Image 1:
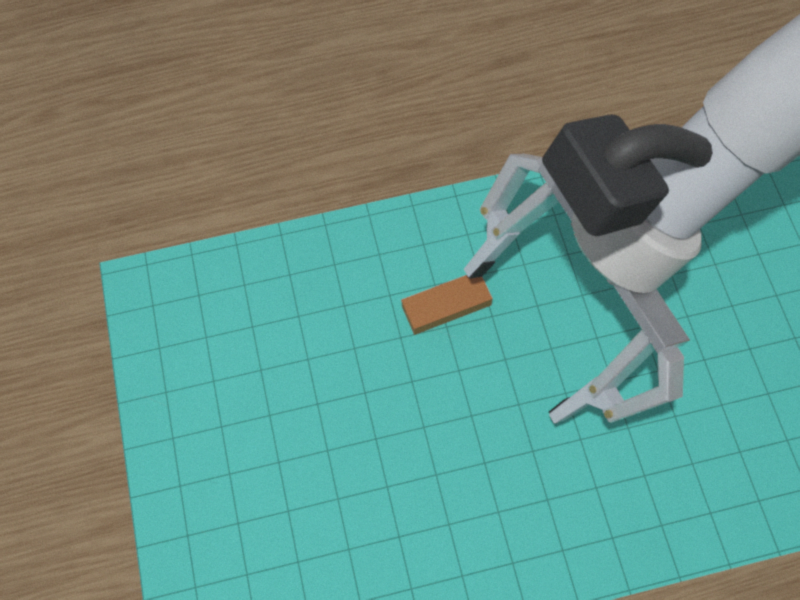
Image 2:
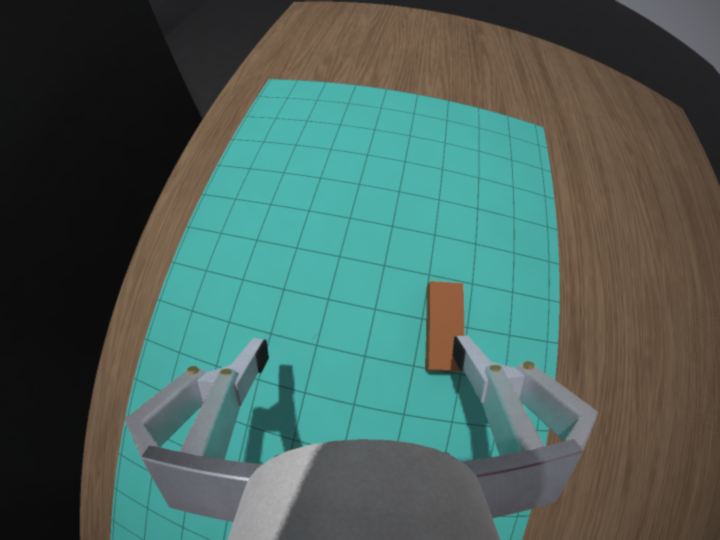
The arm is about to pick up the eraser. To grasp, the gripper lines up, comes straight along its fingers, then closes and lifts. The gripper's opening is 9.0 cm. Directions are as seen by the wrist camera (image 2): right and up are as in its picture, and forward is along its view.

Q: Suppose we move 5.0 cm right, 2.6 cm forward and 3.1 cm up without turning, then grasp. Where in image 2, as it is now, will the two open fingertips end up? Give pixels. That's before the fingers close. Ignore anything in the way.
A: (369, 282) and (520, 279)

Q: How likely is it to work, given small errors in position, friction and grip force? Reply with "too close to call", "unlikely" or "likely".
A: unlikely
